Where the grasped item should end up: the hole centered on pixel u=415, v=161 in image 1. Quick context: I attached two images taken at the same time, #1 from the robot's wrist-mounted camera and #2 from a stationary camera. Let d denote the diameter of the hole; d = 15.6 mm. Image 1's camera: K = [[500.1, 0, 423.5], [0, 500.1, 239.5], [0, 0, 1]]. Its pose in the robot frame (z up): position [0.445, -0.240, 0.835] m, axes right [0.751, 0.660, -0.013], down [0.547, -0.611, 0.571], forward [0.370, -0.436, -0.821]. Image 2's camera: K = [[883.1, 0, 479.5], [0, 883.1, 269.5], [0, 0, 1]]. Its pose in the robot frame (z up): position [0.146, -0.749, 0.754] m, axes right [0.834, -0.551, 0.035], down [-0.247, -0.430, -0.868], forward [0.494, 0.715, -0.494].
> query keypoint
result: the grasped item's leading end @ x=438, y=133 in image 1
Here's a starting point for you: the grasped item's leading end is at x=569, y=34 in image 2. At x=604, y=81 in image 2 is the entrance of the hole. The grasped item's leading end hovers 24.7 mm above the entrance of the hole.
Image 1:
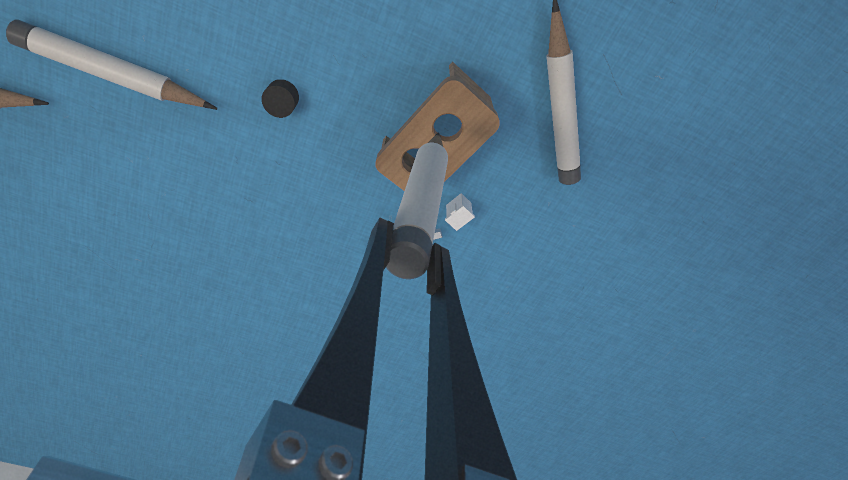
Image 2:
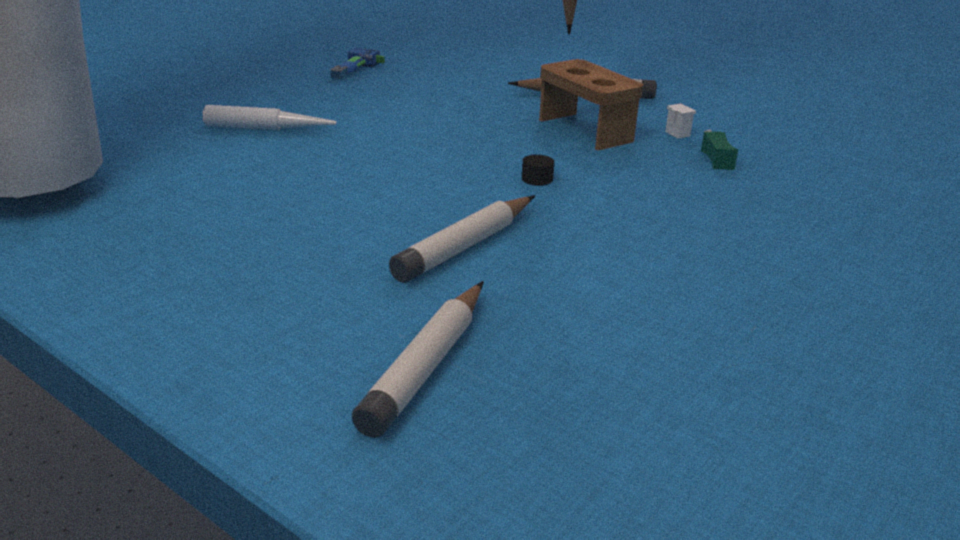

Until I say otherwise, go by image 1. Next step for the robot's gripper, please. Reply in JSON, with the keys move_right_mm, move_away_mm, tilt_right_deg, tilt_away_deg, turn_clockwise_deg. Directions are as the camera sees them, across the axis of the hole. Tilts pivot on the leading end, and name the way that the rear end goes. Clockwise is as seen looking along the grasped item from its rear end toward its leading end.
{"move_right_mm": -11.3, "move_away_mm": 27.1, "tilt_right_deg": 6, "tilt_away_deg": 2, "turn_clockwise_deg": 0}
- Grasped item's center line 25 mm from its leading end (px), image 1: x=433, y=153
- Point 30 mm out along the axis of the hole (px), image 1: x=414, y=188
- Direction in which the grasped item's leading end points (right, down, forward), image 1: [0.11, -0.53, 0.84]
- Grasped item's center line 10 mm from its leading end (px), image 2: x=569, y=19
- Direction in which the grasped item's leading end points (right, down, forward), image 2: [0.03, 0.82, 0.57]
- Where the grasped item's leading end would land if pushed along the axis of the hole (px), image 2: x=565, y=72
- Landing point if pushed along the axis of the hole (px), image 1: x=437, y=115
